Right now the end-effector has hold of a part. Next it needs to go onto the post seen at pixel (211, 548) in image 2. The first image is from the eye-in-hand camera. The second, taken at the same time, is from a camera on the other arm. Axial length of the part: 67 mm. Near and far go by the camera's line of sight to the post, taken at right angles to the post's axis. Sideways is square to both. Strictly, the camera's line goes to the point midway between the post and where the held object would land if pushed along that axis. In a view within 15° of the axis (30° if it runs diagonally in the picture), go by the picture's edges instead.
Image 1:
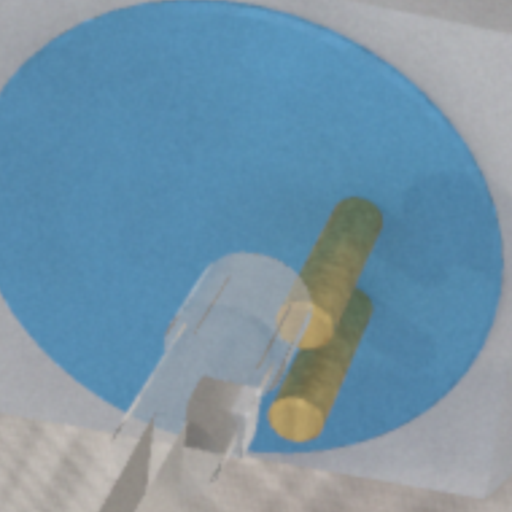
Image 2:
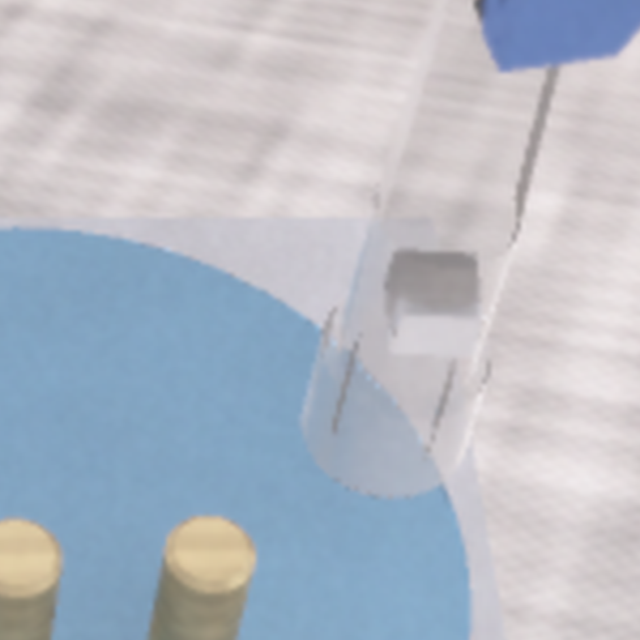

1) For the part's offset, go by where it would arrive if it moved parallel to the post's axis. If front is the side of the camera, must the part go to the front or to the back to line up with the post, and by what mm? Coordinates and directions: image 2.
To the front, 5 mm.
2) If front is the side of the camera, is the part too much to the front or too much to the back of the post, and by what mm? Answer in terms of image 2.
Too much to the back, 5 mm.
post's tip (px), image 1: (302, 328)
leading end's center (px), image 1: (256, 299)
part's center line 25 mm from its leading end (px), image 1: (157, 471)
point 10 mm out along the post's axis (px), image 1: (274, 386)
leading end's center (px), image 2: (383, 431)
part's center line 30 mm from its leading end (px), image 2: (469, 134)
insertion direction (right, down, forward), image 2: [-0.15, 0.57, 0.81]
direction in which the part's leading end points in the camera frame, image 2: [-0.15, 0.57, 0.81]
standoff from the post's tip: 10 mm
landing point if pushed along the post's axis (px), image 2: (358, 517)
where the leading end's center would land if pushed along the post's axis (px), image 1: (287, 243)
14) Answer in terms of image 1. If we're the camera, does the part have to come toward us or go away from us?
away from us
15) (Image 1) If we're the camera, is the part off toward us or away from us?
toward us
